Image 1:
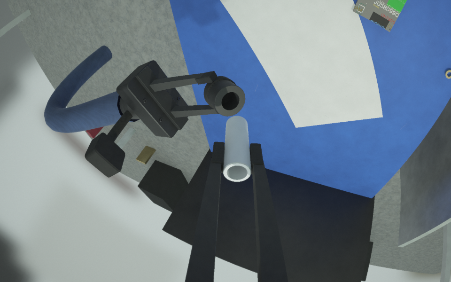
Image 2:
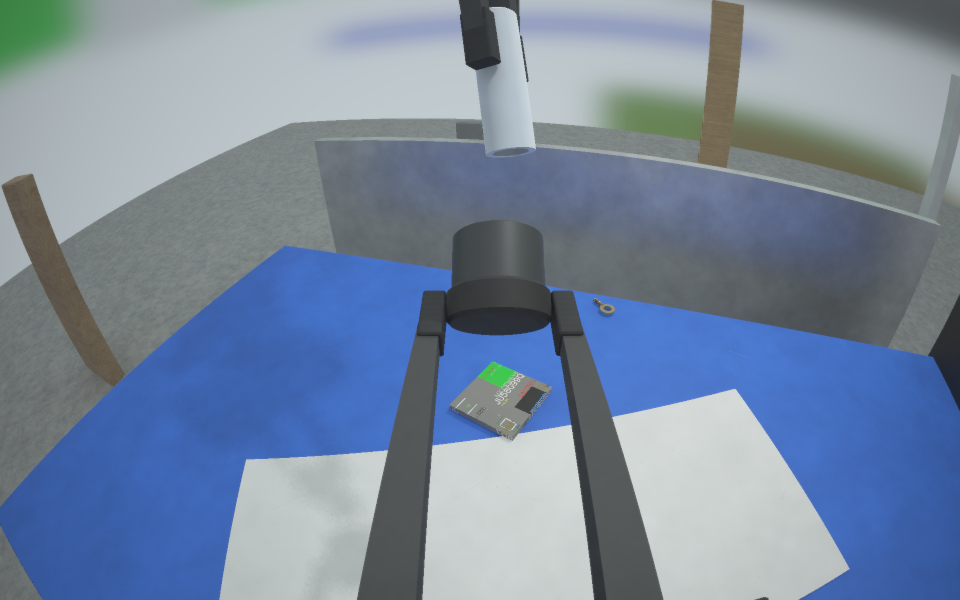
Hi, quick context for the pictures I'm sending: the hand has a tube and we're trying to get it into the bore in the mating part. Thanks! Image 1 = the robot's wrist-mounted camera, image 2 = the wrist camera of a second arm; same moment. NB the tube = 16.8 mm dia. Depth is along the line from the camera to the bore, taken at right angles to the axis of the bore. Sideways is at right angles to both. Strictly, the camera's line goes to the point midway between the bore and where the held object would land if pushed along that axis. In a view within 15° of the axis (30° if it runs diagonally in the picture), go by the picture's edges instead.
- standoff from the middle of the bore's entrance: 27.6 mm
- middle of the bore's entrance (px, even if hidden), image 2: [497, 239]

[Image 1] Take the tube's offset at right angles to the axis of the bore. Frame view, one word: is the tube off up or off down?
down
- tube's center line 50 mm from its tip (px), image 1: [237, 171]
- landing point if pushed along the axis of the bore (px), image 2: [513, 226]
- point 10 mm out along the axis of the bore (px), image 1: [235, 105]

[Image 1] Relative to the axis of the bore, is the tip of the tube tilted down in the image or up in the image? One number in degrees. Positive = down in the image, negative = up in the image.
-22

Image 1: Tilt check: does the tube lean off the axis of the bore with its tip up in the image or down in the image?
up
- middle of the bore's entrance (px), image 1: [230, 101]
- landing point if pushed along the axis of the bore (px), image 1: [223, 111]
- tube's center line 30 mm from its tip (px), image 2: [500, 69]
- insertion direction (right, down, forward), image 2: [0.00, 0.96, -0.29]

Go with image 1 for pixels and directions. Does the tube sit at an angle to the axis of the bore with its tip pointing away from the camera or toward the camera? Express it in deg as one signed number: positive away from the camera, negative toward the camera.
+13
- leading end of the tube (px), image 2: [510, 152]
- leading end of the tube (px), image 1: [236, 125]
